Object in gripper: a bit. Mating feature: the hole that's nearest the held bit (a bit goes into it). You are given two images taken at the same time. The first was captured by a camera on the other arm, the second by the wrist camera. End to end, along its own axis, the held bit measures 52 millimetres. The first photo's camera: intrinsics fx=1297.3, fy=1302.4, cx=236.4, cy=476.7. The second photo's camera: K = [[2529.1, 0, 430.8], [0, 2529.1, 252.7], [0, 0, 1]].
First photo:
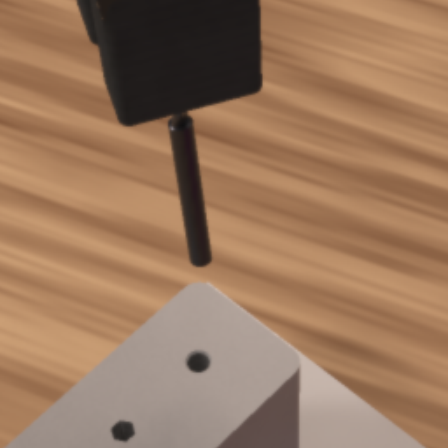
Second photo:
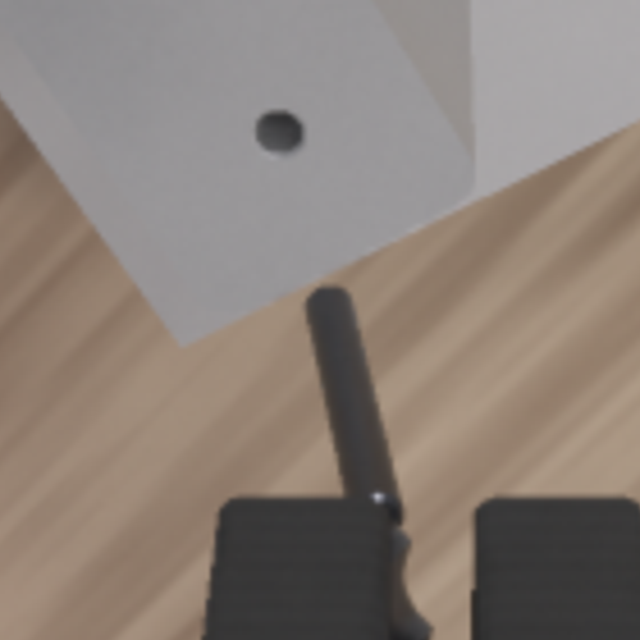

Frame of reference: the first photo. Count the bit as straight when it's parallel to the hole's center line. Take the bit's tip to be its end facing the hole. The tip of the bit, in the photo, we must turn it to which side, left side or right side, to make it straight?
left
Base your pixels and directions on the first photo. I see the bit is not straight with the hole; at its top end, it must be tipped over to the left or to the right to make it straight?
It must be tipped to the right.
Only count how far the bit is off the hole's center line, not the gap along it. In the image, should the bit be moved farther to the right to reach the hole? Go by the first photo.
No
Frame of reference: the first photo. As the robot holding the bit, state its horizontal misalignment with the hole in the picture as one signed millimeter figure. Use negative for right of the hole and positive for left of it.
-1.9 mm
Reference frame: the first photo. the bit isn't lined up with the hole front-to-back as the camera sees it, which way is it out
back, away from the camera
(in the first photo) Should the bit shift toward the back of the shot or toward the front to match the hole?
Toward the front
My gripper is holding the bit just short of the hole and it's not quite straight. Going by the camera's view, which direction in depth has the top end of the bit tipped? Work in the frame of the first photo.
Away from the camera
